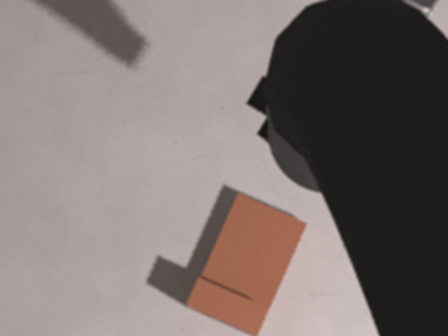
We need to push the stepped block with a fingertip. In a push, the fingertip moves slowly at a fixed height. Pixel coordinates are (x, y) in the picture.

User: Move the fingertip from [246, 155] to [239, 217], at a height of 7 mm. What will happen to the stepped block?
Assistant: It slides along with almost no turn.
